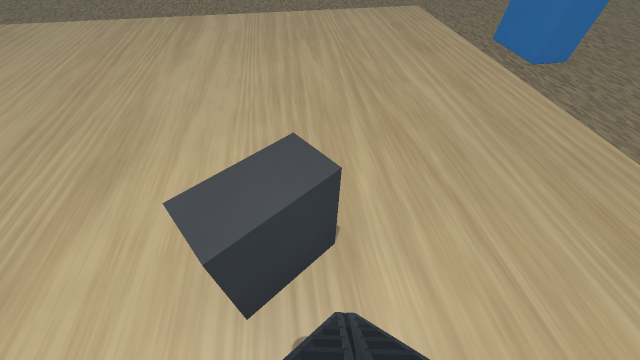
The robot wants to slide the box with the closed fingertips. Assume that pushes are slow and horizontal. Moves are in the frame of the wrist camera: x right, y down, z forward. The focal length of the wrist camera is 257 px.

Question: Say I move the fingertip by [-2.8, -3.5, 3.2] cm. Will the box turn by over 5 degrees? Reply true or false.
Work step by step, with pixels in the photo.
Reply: The push goes from [344, 317] to [289, 223].
In the photo, it goes mostly up.
The center of mass is at [269, 228]. Projected to the push's height, it's at [271, 234].
The push's line passes right of the center of mass.
Pushing up, right of the center of mass, turns it counterclockwise.
Answer: true

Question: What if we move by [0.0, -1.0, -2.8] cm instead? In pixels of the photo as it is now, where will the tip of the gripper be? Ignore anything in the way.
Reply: [353, 331]

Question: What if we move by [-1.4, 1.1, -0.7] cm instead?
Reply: [313, 355]

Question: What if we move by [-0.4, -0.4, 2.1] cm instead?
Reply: [333, 287]

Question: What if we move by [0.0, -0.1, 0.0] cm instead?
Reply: [345, 315]

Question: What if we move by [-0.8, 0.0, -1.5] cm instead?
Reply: [328, 339]

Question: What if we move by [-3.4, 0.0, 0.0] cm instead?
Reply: [265, 317]
